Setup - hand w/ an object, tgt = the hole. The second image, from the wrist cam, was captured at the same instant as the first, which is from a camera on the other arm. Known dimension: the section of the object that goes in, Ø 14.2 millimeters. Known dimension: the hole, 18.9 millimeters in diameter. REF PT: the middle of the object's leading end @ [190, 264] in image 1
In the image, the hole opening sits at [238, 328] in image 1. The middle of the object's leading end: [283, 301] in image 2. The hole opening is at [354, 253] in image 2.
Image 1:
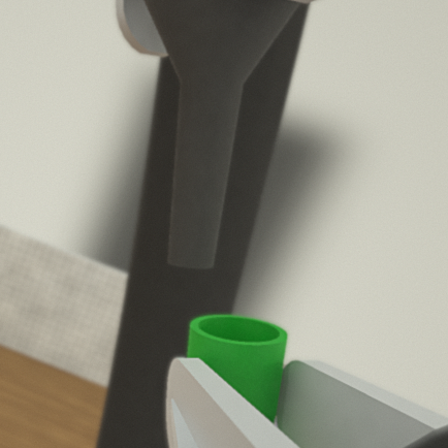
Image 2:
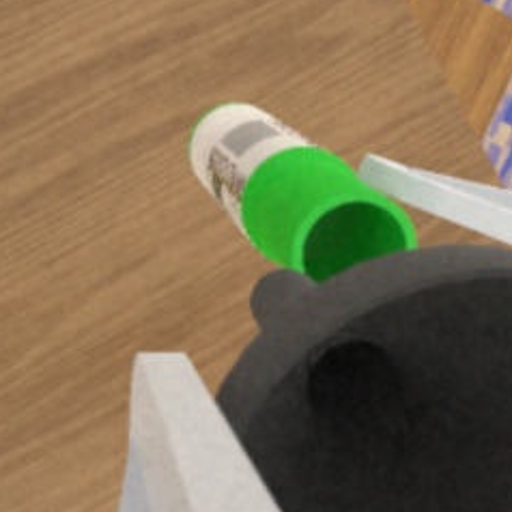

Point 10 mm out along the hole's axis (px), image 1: [243, 287]
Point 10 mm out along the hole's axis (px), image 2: [371, 268]
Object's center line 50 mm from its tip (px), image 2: [372, 408]
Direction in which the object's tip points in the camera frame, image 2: [-0.03, -0.22, 0.97]
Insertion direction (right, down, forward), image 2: [-0.04, -0.26, 0.96]
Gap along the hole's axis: 12.7 mm
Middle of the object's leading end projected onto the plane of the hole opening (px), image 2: [267, 280]
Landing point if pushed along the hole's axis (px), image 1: [185, 312]
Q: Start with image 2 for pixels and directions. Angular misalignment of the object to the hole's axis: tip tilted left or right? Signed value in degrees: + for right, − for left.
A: 1
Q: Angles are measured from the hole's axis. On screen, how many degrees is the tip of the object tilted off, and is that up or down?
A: 2°, down
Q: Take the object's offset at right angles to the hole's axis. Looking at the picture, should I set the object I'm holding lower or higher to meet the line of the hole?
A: higher
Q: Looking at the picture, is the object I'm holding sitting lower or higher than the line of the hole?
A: lower
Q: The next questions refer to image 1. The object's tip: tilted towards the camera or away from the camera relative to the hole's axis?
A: Towards
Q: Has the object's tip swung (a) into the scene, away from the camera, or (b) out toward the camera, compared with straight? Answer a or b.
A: b
